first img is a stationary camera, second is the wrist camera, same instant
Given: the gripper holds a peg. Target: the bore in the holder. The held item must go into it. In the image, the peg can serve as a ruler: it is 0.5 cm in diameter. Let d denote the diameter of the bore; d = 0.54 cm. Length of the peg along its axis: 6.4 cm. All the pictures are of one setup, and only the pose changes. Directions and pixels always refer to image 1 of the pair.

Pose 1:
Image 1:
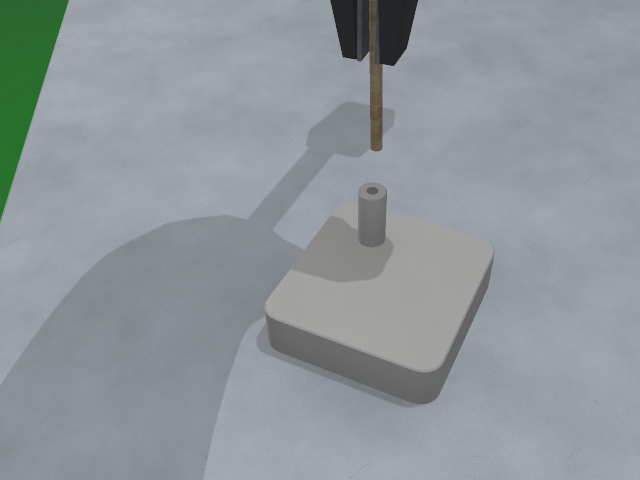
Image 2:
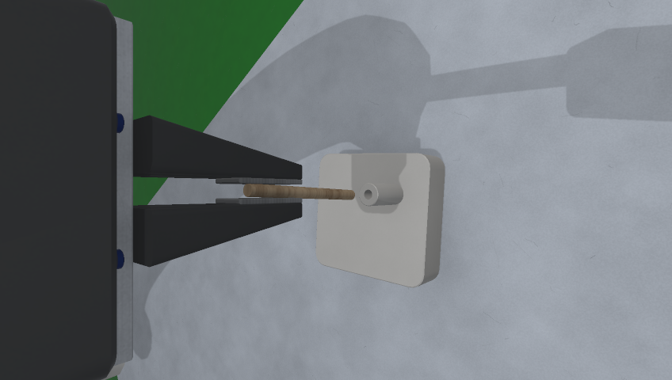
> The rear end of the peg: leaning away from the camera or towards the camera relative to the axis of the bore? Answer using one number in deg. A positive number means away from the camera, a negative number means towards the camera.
1.9
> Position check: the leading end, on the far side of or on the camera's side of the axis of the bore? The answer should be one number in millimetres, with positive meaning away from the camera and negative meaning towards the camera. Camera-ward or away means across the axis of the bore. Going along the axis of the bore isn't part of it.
3.3
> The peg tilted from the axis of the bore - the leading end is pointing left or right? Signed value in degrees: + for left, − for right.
-1.5
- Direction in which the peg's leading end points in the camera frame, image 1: [0.05, 0.76, 0.65]

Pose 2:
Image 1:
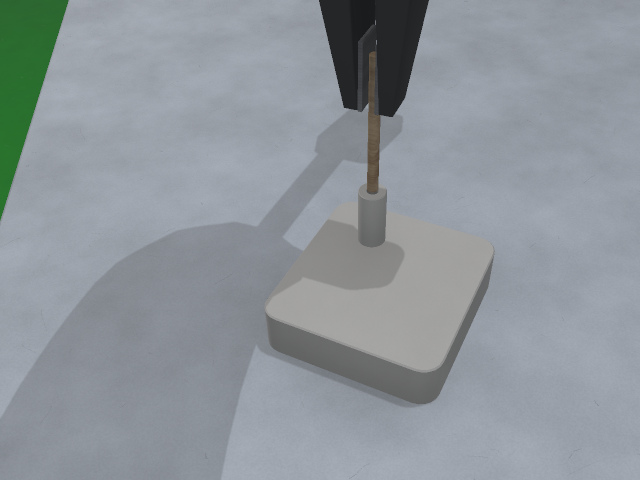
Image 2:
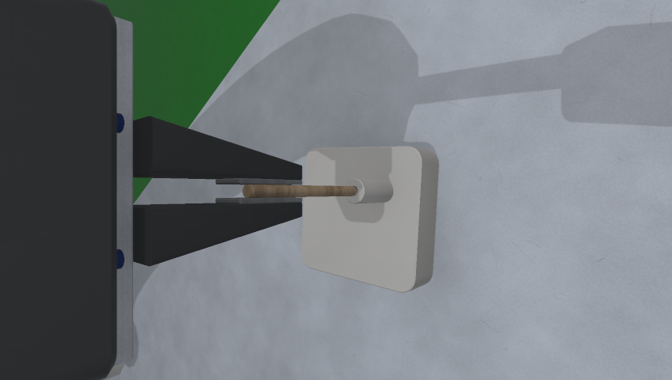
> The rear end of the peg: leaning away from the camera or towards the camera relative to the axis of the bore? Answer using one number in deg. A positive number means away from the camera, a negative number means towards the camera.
0.0
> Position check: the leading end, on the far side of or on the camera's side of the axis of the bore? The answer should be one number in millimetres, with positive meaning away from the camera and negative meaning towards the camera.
0.0
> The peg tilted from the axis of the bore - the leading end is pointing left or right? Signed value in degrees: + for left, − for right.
0.0
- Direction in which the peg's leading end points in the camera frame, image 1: [0.03, 0.74, 0.67]

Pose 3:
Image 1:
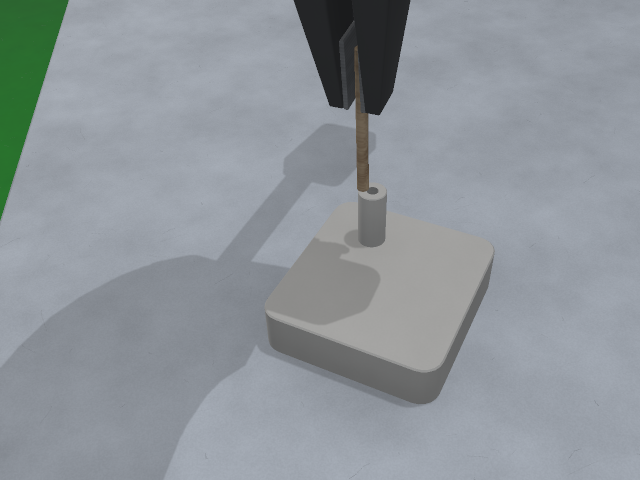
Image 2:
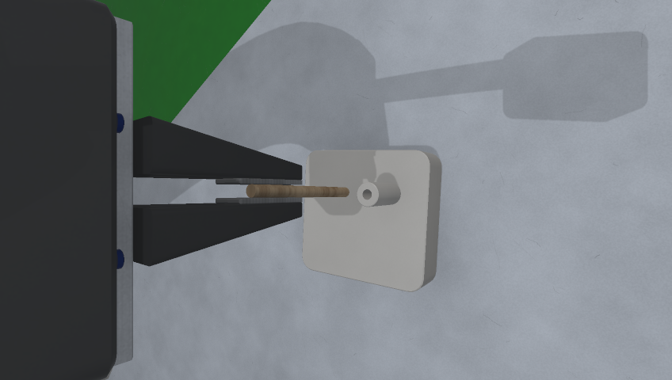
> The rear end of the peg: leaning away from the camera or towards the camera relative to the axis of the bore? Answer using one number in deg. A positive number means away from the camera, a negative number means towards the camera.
0.3
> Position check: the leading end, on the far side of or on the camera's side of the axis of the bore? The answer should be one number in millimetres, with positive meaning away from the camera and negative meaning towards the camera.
-7.8
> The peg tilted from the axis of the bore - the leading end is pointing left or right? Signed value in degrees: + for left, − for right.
-1.2
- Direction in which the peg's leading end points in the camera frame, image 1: [0.05, 0.74, 0.67]

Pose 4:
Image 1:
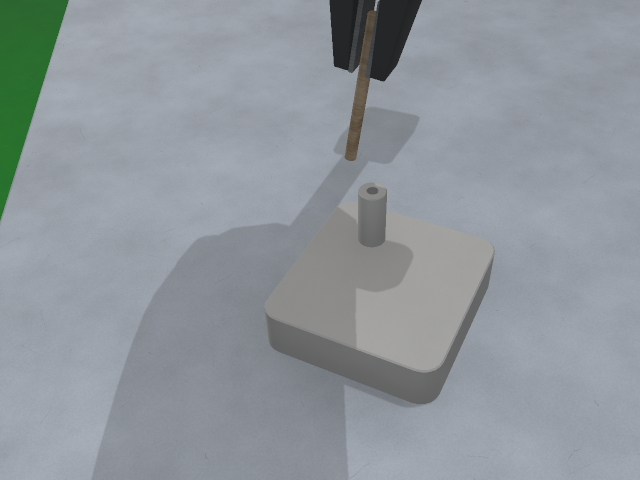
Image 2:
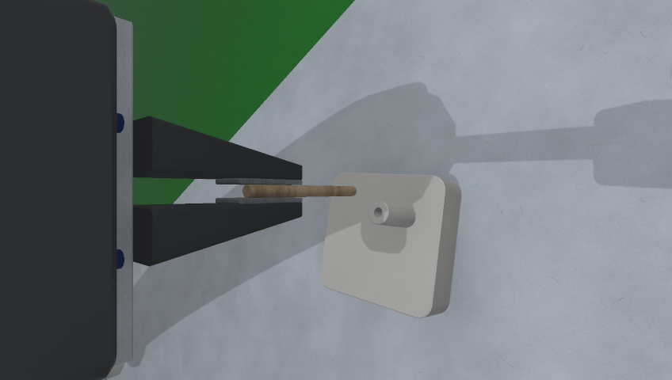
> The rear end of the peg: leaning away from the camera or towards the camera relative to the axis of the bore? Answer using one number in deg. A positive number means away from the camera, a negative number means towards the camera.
0.0
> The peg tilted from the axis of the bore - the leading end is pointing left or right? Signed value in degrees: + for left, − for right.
8.0
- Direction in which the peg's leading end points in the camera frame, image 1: [-0.11, 0.73, 0.68]
